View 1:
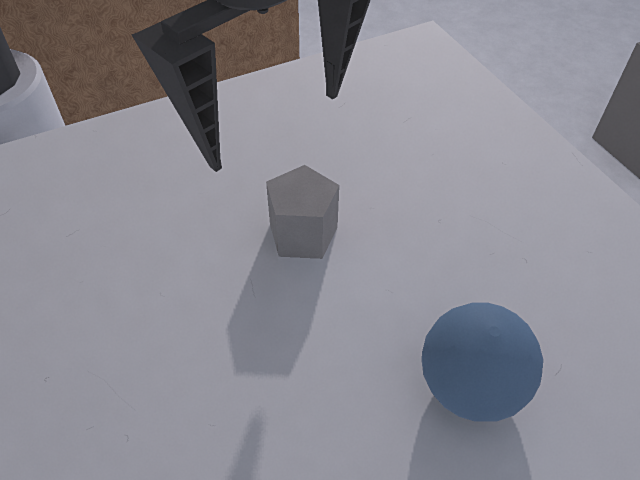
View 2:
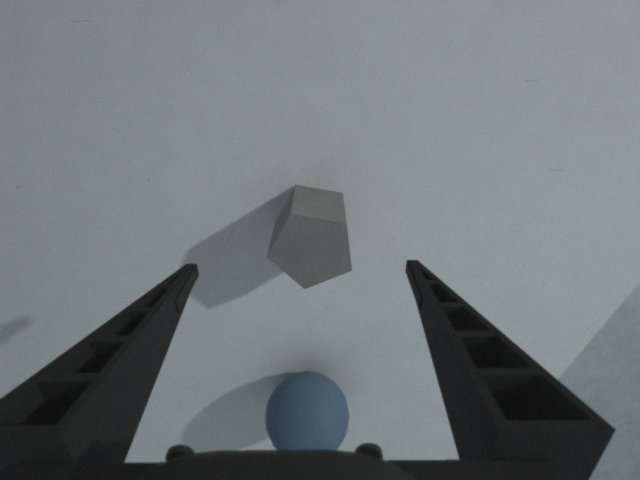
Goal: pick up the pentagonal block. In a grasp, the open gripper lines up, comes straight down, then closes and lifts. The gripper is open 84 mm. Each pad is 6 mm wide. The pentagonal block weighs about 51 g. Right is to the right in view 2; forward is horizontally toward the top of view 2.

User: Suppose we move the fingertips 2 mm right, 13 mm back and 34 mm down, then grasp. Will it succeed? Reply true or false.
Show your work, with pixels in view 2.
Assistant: Open fingertips: [226, 254] and [394, 251]
Their height above the table: 48 mm
Way in: clear.
Between the pads: nothing. They close 6 mm short of it.
Answer: false

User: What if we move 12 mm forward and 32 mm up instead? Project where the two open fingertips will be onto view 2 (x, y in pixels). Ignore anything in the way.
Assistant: [163, 291] and [429, 287]

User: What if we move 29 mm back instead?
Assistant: [208, 323] and [398, 321]

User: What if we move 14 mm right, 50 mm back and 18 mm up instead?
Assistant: [235, 390] and [433, 388]
